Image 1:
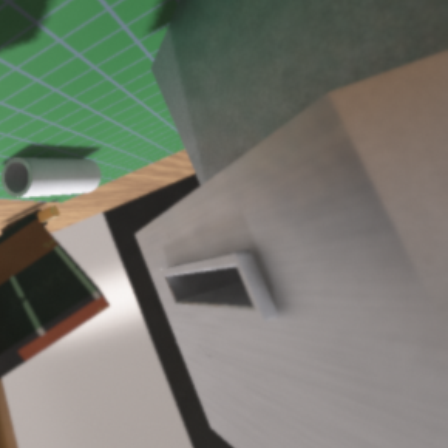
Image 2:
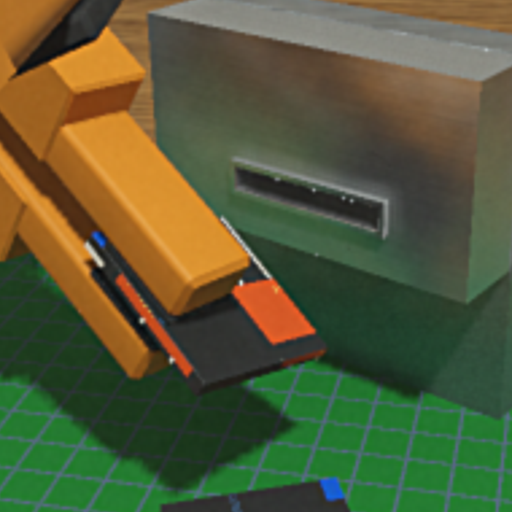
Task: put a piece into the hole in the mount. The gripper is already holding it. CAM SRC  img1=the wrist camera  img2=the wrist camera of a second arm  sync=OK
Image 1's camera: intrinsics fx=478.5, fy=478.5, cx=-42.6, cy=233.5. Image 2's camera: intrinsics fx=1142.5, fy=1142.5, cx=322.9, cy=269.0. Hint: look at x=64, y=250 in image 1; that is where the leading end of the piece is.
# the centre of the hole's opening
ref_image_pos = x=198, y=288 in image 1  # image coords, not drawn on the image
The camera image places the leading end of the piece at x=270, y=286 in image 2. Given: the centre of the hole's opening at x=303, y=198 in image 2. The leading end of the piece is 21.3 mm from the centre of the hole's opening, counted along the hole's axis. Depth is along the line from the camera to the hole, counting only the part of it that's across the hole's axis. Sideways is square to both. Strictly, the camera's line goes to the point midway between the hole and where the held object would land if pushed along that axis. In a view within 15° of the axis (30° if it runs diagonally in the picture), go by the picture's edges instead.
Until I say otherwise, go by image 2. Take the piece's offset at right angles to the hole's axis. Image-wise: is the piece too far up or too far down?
Too far down
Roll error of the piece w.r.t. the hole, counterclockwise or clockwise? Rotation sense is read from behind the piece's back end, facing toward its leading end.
clockwise
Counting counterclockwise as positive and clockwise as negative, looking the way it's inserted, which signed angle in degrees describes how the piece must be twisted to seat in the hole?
32°
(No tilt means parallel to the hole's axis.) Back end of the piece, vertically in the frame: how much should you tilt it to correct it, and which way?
12°, down
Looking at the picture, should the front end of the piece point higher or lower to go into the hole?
higher
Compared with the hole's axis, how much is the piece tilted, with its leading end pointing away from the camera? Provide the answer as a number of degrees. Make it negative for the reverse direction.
+10
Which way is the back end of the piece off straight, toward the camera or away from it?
Toward the camera, by 10°.
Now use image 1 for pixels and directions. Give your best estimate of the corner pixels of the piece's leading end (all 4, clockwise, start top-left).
x=32, y=212, x=100, y=288, x=111, y=305, x=40, y=224
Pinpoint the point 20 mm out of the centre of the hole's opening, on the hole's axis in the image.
x=97, y=319
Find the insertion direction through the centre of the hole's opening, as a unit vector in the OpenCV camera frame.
[0.93, -0.33, -0.15]
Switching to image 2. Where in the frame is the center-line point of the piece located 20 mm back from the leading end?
x=220, y=296
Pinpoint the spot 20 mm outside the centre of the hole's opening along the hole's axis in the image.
x=255, y=223
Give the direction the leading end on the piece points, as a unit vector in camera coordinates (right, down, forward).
[0.57, -0.11, 0.82]
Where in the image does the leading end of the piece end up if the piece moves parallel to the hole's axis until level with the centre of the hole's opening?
x=320, y=256
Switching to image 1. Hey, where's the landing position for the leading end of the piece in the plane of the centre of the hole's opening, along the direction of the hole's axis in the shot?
x=161, y=217
